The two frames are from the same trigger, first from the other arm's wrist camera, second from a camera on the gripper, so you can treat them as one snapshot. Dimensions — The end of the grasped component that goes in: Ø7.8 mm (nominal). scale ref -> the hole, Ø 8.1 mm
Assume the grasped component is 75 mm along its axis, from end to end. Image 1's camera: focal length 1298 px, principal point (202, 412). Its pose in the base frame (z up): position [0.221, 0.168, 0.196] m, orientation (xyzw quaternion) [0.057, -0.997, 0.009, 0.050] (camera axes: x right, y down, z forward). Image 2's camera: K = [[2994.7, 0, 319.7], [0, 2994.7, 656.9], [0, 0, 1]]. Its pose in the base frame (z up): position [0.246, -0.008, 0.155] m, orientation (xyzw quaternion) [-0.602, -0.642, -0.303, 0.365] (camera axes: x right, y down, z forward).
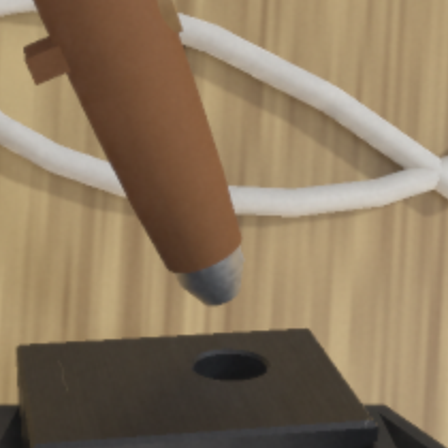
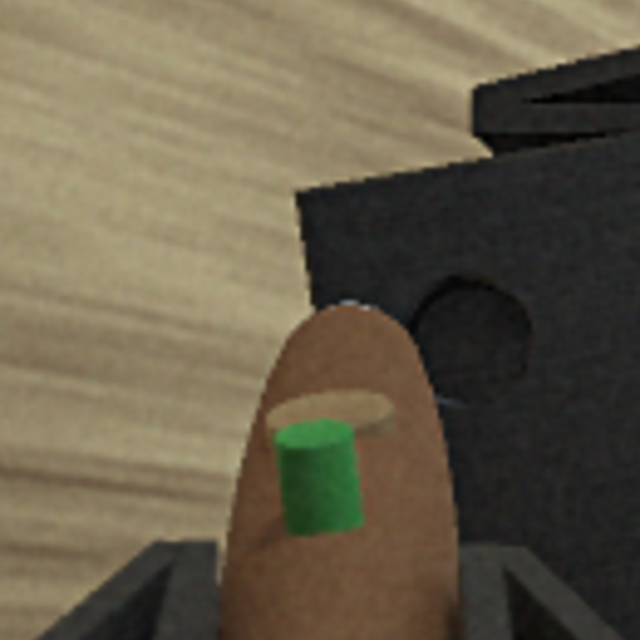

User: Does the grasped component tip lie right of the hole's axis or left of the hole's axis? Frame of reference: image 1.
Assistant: Left

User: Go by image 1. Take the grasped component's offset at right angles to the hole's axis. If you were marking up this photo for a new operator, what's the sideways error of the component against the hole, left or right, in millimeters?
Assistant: Left, 1.1 mm
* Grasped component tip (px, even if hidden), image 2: (350, 347)
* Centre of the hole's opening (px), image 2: (466, 340)
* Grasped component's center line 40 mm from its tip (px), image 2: (341, 576)
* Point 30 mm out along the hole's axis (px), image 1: (236, 88)
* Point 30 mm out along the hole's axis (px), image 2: (424, 300)
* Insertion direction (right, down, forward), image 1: [-0.01, 0.90, 0.43]
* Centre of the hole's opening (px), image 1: (230, 364)

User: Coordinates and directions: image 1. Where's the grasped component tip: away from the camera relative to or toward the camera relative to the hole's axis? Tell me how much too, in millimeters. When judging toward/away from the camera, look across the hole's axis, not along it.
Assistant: Away, 7.0 mm

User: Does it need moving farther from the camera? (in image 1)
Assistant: No.
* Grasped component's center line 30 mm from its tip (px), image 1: (119, 47)

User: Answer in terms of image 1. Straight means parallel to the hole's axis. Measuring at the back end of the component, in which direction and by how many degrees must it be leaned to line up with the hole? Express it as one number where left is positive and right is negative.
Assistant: -21°

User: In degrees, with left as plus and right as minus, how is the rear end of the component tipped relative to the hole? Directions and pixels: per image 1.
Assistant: +21°
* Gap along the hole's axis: 5.5 mm

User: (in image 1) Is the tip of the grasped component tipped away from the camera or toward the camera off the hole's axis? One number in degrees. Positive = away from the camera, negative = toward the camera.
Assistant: +7
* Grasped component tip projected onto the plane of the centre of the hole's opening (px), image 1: (220, 340)
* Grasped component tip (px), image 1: (221, 295)
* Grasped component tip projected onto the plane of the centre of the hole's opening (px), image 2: (359, 353)

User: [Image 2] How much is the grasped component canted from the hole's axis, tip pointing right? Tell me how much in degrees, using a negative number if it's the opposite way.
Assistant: -6

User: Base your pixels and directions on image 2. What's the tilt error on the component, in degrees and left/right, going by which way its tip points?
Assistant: 6° left
